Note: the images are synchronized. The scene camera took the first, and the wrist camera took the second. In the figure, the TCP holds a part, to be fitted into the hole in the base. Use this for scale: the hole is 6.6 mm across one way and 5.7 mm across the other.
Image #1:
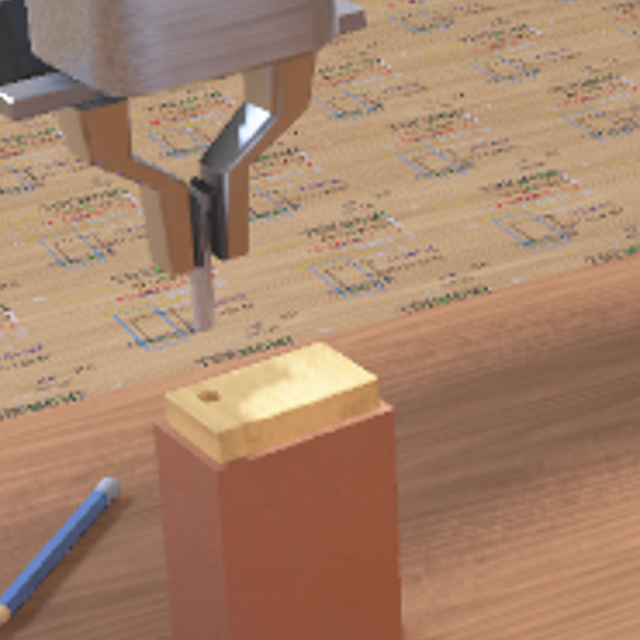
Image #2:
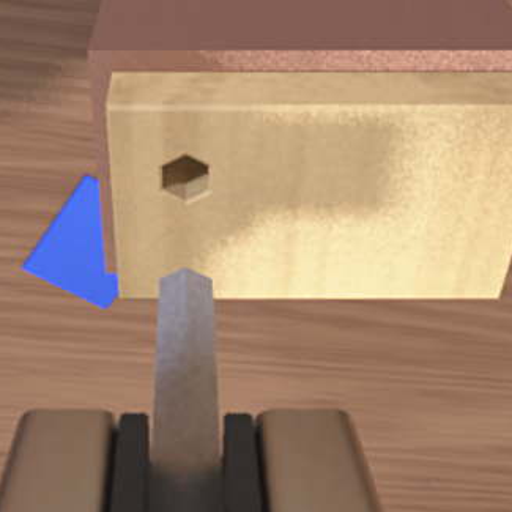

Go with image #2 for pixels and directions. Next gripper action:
It's lined up and straight, so push it straight in.
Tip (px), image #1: [205, 328]
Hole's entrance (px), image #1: [210, 396]
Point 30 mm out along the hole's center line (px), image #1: [203, 298]
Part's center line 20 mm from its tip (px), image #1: [200, 261]
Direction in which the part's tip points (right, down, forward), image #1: [0.06, 0.89, 0.45]
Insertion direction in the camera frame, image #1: [0.06, 0.89, 0.45]
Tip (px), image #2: [186, 288]
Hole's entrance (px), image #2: [185, 179]
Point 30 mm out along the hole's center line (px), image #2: [185, 354]
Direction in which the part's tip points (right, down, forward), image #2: [0.00, -0.58, 0.81]
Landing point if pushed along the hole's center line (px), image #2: [186, 179]
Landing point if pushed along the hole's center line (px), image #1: [210, 396]
